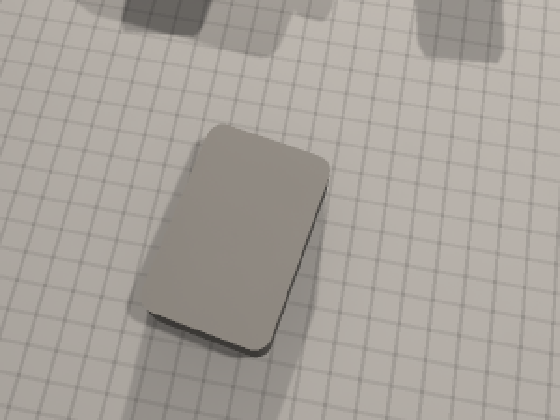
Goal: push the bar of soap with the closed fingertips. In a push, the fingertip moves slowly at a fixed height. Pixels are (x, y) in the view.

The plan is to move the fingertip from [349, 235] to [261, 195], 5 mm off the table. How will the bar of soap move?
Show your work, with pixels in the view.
In the view, it goes mostly left.
The center of mass is at [239, 238]. Projected to the push's height, it's at [239, 243].
The push's line passes above the center of mass.
Pushing left, above the center of mass, turns it counterclockwise.
Answer: It slides, and turns counterclockwise by about 30° (seen from above).
